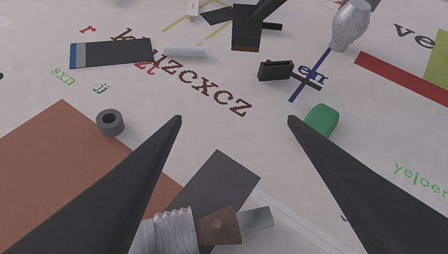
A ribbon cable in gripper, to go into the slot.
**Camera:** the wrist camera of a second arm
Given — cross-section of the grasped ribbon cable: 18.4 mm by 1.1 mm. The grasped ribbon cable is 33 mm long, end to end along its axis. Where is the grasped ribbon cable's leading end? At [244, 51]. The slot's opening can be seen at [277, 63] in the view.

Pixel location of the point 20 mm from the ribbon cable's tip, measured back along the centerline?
[247, 24]
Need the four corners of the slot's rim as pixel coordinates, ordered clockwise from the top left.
[264, 63], [290, 62], [291, 64], [265, 65]
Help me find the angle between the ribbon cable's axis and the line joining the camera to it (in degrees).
51
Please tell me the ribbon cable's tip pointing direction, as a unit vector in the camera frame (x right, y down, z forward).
[-0.01, 0.58, 0.81]
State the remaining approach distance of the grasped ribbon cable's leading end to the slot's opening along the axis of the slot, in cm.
0.73 cm
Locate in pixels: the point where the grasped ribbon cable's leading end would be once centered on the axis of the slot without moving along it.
[280, 55]
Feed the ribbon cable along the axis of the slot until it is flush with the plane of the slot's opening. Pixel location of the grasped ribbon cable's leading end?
[243, 59]
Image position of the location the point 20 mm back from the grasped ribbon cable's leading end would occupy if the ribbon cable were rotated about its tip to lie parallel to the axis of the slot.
[250, 24]
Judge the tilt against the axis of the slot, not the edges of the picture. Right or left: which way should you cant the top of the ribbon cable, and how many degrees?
Right, 5 degrees
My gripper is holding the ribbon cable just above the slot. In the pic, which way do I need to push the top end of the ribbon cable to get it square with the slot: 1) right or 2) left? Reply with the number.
1
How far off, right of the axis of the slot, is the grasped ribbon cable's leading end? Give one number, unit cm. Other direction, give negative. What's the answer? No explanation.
-2.38
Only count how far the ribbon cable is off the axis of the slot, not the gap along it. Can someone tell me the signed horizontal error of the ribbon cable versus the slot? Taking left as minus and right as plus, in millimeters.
-23.8 mm
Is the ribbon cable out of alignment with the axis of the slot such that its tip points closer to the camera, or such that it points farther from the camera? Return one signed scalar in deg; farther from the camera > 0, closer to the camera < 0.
2
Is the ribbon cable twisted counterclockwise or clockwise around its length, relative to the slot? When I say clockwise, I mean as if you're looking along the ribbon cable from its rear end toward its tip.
clockwise
